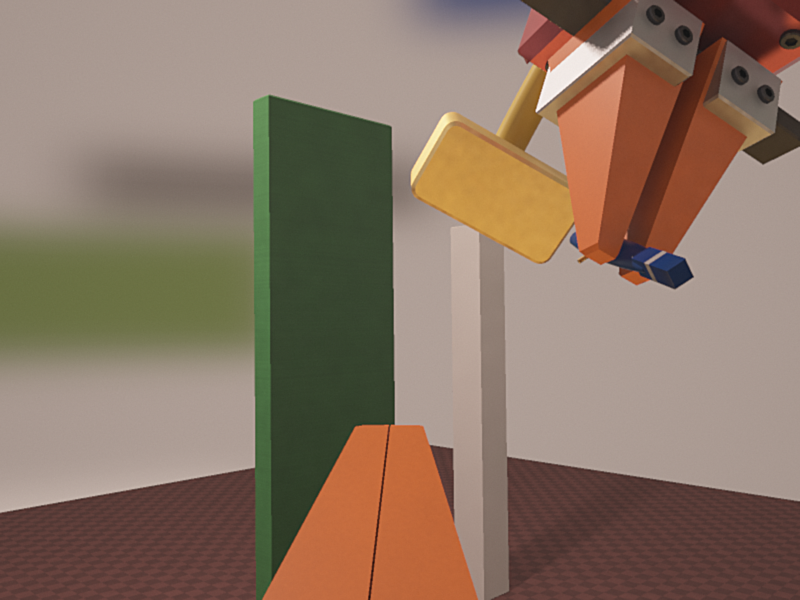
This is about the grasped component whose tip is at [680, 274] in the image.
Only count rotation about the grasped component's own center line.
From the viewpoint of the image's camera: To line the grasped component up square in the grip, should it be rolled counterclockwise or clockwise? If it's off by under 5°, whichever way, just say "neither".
counterclockwise
